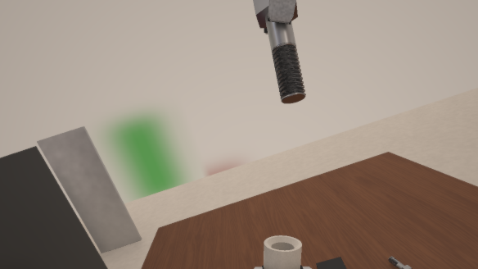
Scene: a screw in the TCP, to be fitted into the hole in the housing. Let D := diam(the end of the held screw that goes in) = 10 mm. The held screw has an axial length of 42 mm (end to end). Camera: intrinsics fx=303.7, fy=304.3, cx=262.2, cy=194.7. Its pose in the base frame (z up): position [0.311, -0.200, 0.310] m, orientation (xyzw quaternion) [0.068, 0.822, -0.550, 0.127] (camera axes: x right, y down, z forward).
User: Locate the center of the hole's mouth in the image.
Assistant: [282, 243]

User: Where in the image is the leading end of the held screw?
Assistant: [293, 99]

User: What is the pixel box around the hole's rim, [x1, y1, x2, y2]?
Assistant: [271, 238, 294, 248]

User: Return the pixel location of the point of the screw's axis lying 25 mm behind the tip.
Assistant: [281, 36]

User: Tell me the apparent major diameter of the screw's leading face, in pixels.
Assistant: 25 px

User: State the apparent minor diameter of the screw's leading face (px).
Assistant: 8 px

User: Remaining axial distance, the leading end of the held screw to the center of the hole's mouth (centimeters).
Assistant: 6.18 cm

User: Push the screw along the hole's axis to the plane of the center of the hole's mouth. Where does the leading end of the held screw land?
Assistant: [286, 247]

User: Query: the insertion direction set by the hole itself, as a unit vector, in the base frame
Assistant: [0.30, 0.12, -0.95]

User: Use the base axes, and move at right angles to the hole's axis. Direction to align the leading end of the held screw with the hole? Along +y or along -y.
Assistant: -y

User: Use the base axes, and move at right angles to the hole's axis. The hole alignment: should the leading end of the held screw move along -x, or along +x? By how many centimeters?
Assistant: +x, 0.13 cm

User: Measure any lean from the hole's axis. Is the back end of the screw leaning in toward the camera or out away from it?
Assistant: away

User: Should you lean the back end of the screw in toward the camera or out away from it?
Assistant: toward

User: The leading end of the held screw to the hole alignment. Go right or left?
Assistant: left

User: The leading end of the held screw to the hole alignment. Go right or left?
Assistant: left

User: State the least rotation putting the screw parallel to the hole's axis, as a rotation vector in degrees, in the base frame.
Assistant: [-16, -13, -7]

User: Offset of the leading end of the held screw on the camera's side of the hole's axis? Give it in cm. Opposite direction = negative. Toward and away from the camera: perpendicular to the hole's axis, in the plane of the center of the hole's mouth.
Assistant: 0.43

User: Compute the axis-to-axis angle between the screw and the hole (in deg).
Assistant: 22°
